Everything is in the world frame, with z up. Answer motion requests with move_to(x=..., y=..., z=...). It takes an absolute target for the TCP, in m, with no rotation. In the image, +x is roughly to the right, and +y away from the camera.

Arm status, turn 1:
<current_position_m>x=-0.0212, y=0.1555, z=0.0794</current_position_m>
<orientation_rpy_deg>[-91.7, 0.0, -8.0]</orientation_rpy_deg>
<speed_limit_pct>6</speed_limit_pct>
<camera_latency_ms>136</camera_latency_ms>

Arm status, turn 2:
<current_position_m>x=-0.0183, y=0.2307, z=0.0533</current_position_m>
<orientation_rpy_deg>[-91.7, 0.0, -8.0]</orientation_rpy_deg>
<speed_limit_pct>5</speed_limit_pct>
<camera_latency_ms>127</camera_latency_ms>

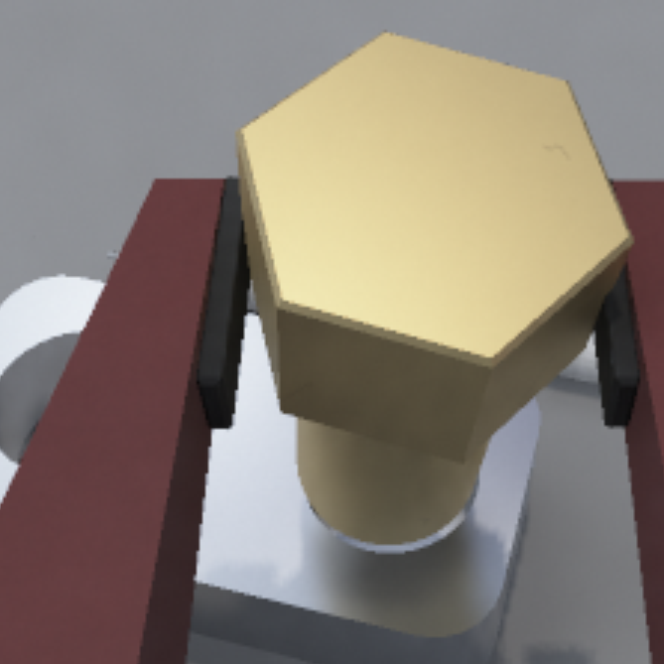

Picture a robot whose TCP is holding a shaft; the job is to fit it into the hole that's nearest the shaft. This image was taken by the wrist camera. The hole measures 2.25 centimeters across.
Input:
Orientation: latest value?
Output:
[-91.7, 0.0, -8.0]
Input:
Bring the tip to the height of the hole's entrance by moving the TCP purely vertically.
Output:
move_to(x=-0.0183, y=0.2307, z=0.0448)
